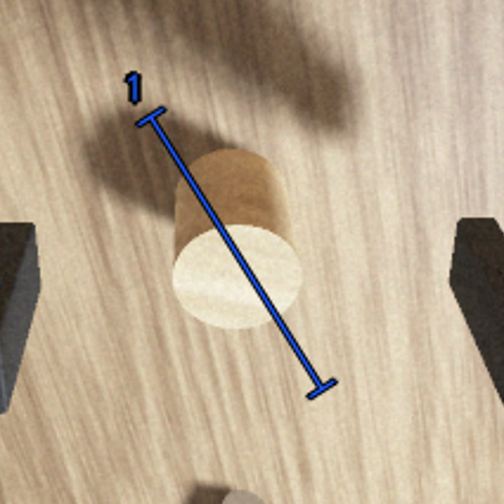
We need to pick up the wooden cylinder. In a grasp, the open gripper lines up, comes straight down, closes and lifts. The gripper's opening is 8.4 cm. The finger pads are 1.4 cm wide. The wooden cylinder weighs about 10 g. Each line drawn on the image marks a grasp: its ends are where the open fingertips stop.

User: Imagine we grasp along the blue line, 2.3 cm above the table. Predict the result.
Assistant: It's held firmly, and lifts cleanly.
